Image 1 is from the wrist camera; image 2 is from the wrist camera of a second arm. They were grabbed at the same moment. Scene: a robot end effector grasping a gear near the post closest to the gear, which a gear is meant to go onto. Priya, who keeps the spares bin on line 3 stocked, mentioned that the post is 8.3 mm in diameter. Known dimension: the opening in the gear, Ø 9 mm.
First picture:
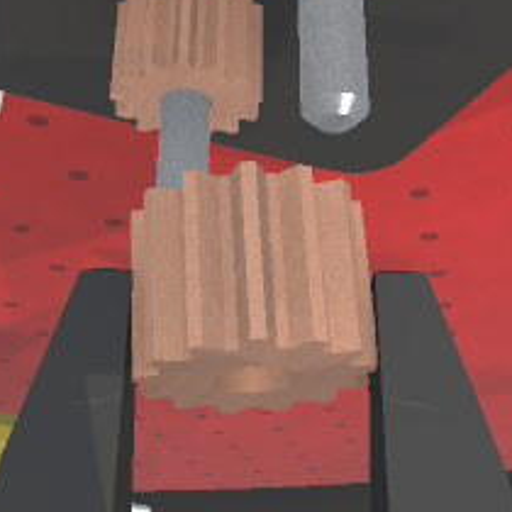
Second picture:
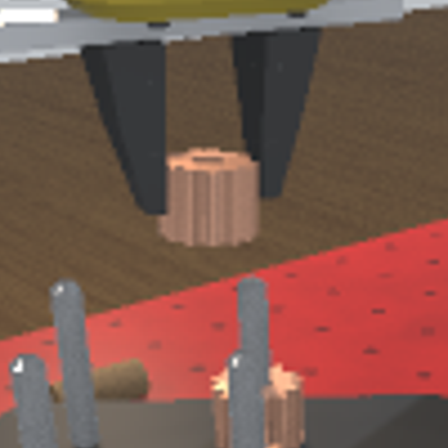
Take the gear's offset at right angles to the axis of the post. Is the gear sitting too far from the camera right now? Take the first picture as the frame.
No
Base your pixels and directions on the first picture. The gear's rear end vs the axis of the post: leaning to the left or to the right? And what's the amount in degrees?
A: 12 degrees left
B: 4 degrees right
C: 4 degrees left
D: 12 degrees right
B
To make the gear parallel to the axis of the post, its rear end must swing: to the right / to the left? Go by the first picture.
left
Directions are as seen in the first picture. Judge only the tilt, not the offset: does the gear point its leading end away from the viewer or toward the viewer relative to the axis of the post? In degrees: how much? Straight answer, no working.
0 degrees
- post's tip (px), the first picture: (335, 123)
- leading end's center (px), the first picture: (246, 216)
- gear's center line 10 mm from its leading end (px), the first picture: (251, 299)
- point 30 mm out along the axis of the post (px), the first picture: (342, 361)
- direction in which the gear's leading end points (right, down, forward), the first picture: [-0.05, -0.80, 0.60]
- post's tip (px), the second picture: (251, 279)
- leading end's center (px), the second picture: (208, 232)
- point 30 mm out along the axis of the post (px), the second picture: (245, 169)
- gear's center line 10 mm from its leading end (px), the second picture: (207, 195)
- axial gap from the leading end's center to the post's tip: 13.8 mm
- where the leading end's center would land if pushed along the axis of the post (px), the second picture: (211, 282)
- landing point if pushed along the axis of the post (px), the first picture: (247, 111)
